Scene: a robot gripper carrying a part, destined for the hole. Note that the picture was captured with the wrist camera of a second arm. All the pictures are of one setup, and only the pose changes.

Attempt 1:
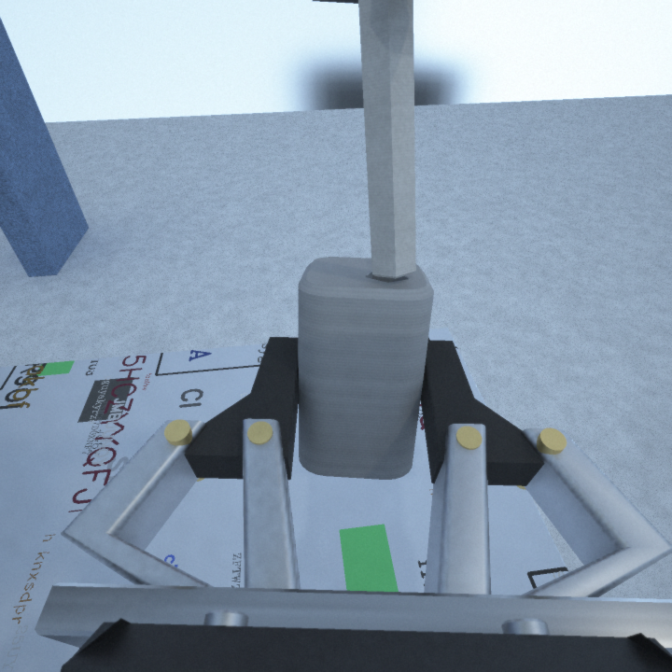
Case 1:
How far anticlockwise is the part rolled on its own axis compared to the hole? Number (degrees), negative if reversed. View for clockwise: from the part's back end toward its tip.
2
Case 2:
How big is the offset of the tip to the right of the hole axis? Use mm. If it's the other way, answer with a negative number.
1.3
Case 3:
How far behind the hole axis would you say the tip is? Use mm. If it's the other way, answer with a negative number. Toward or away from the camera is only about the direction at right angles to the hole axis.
-3.6

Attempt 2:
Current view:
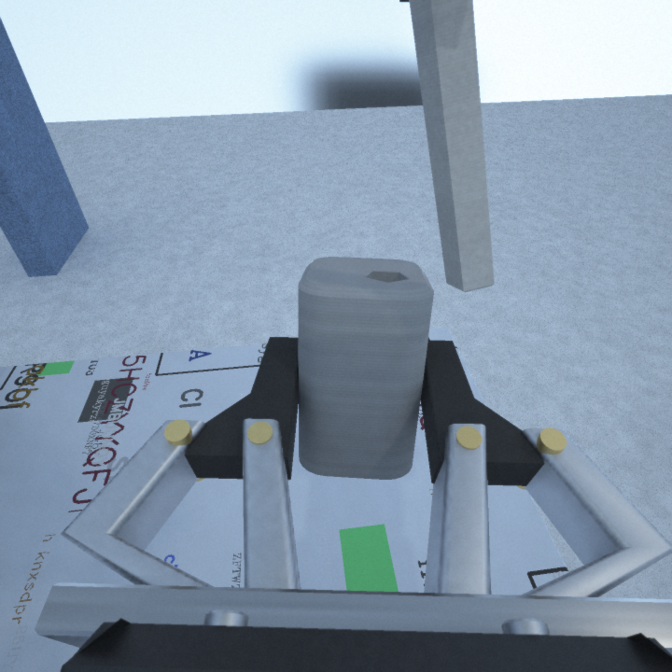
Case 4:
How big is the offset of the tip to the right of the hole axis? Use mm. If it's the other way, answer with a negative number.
16.2
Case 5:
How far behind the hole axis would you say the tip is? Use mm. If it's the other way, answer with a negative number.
-9.4
